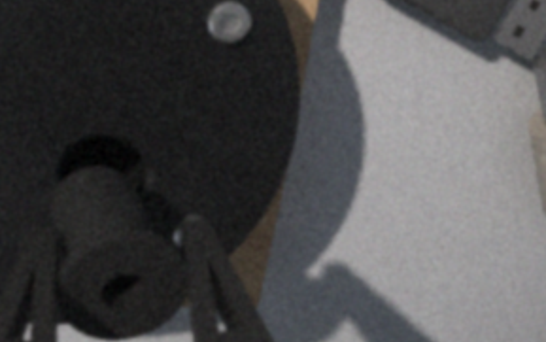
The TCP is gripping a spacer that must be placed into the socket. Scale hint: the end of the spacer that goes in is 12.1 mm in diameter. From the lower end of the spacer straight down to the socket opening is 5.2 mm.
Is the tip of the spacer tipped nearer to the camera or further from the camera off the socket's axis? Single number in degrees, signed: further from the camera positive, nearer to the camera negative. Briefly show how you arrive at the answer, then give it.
Tip at (93, 202)
20 mm back along its center line: (122, 286)
If it were straight, that would be at (93, 275)
The difference has a component of 12.8 px further from the camera
At about 6.65 px/mm, that's 12.8 / 6.65 = 1.9 mm
Its back end leans asin(1.9 / 20) = 5° that way, so its tip points nearer to the camera
=> -5
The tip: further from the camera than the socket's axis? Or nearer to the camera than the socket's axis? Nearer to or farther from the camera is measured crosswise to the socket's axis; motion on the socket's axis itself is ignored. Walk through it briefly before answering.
Tip at (93, 202), socket at (103, 178)
Gap along the axis ≈ 5.2 mm
Pushed straight in, it lands at (94, 186)
Its miss has a component of 8.3 px further from the camera
Scale that way ≈ 5.99 px/mm
Offset = 8.3 / 5.99 = 1.4 mm
=> Further
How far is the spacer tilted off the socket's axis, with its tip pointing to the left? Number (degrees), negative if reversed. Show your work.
Tip at (93, 202)
20 mm back along its center line: (122, 286)
If it were straight, that would be at (93, 275)
The difference has a component of 28.9 px to the right
At about 8.2 px/mm, that's 28.9 / 8.2 = 3.5 mm
Its back end leans asin(3.5 / 20) = 10° that way, so its tip points to the left
=> 10
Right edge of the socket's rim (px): (147, 177)
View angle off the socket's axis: 26°
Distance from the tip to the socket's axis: 2.0 mm
